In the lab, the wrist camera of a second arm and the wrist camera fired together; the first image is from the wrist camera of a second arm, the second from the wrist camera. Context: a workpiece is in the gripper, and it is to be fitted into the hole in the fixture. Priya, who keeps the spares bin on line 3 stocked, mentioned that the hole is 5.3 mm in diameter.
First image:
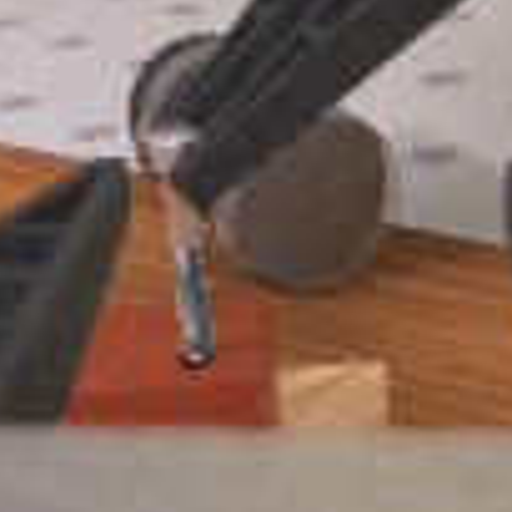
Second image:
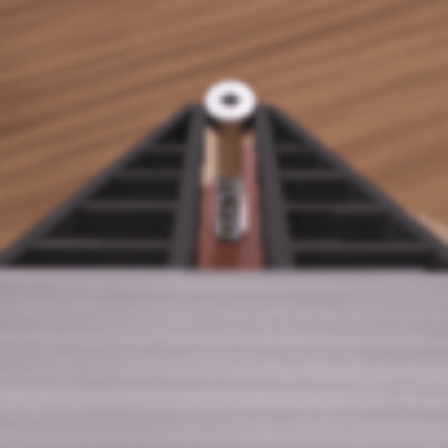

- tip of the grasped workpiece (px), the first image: (199, 350)
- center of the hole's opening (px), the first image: (195, 359)
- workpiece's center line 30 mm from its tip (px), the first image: (176, 166)
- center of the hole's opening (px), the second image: (228, 229)
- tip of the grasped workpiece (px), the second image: (229, 230)
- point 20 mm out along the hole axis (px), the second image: (229, 160)
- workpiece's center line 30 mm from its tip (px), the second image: (230, 121)
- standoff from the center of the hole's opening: 1.0 mm
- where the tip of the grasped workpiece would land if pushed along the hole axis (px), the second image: (229, 234)
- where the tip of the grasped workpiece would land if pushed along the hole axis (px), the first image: (200, 357)
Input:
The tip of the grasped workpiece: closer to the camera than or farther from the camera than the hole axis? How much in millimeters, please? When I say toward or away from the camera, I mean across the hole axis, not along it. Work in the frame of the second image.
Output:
closer, 0.9 mm
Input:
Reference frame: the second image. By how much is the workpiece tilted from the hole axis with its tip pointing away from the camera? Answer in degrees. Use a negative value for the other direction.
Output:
0
